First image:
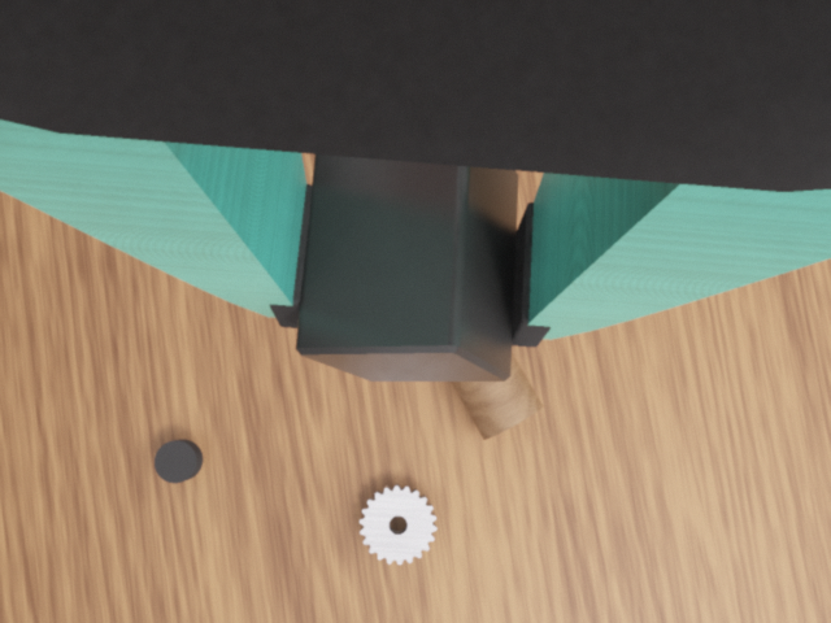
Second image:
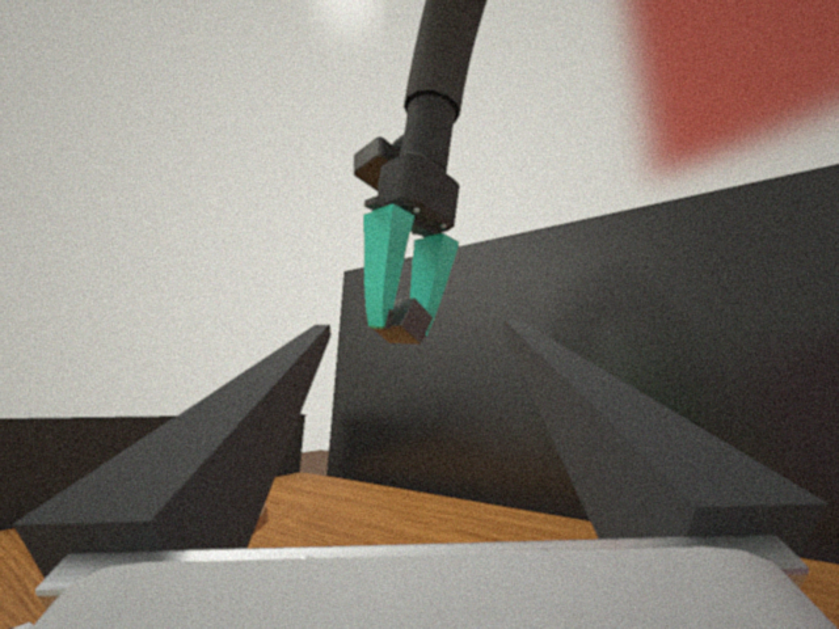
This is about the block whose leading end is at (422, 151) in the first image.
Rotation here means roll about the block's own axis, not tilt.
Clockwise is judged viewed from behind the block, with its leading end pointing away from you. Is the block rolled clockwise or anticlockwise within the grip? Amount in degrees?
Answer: anticlockwise, 25°

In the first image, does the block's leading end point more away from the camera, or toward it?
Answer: away

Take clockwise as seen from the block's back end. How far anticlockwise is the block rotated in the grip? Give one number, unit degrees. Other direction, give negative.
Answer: +25
